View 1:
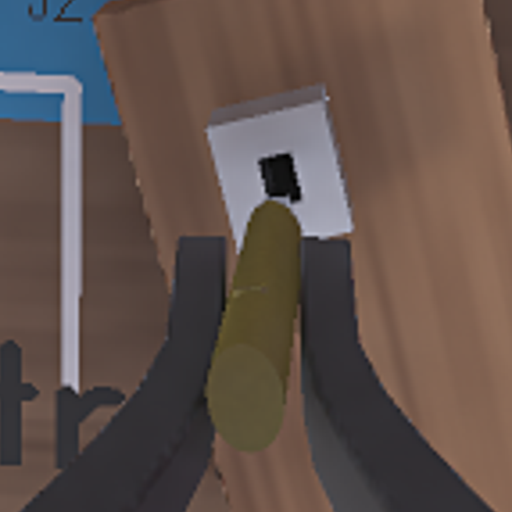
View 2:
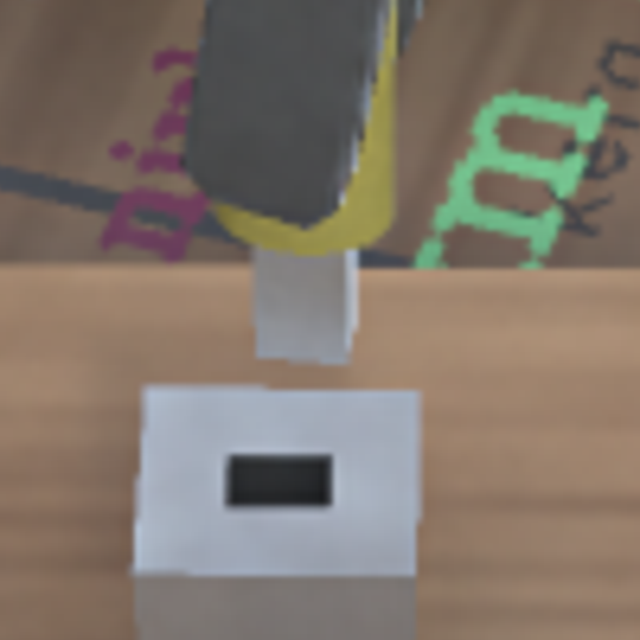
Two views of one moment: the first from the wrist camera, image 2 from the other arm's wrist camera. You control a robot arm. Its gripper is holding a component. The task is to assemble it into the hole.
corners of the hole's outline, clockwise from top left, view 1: (259, 160), (289, 153), (301, 200), (270, 207)
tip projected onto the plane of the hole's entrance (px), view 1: (282, 193)
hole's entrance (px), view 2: (278, 480)
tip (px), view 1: (279, 218)
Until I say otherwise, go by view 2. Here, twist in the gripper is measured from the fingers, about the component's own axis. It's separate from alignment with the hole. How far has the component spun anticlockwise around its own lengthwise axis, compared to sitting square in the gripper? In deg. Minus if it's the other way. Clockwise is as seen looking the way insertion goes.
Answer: 8.4
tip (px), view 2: (305, 341)
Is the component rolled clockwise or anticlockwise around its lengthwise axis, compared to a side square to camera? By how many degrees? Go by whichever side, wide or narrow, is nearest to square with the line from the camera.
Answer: clockwise, 8.8°
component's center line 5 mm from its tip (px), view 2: (304, 254)
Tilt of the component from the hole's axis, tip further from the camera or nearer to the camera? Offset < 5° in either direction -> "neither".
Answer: neither
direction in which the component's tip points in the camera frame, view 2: [0.05, 0.50, 0.87]
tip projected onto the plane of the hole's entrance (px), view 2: (306, 482)
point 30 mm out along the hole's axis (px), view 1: (266, 280)
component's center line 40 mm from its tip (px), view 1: (247, 390)
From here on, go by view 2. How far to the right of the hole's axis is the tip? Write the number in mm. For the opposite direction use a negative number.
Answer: 1.2
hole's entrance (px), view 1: (280, 180)
